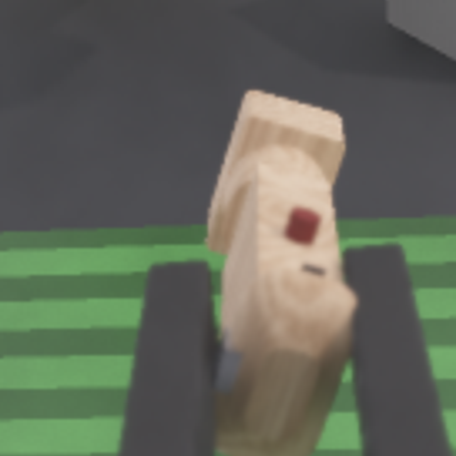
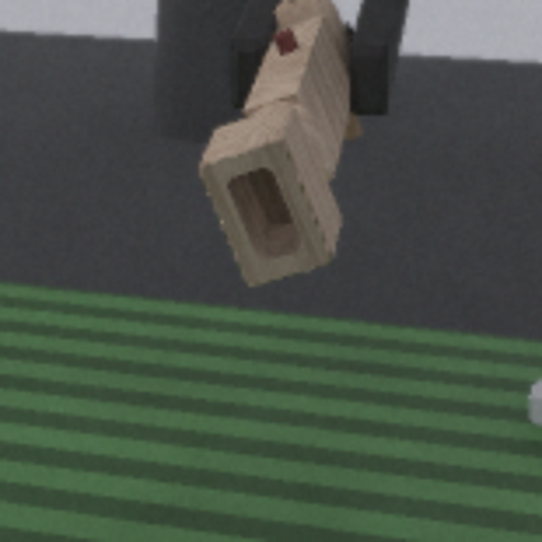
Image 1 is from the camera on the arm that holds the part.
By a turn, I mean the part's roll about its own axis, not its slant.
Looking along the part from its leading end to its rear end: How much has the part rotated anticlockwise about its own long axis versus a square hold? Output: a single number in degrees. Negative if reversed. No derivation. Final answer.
22
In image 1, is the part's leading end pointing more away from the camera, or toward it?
away
